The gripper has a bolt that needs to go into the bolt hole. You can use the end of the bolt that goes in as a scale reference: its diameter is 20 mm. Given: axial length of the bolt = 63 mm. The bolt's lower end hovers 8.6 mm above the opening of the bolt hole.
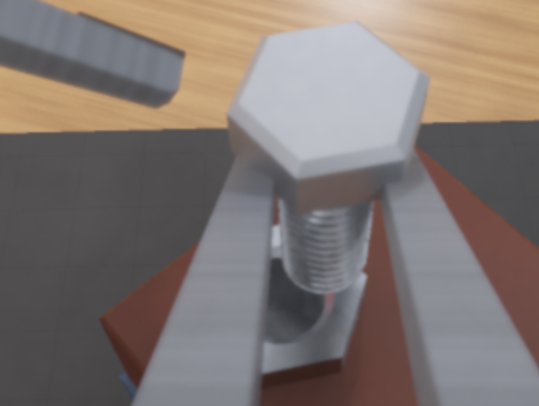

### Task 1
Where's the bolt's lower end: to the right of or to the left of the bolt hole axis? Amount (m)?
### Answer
right, 0.0099 m
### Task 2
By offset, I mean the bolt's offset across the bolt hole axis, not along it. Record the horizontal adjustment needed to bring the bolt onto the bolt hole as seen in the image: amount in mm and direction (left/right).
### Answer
9.9 mm left
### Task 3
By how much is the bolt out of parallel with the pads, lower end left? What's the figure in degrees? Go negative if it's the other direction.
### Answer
0.0
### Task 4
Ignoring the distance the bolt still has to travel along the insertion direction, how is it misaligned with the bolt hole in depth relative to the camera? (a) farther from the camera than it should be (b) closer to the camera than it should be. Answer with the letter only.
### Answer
a
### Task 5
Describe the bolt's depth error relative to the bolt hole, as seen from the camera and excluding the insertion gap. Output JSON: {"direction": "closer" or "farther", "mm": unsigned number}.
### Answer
{"direction": "farther", "mm": 5.2}
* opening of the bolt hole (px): (281, 293)
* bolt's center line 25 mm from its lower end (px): (325, 201)
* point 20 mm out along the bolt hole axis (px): (278, 254)
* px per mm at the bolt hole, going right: 4.2
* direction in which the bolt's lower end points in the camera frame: [0.02, 0.56, 0.83]
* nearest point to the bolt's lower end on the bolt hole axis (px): (280, 277)
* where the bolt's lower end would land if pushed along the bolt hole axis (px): (322, 273)
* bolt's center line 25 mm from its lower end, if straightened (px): (325, 201)
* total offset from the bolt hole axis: 0.0112 m
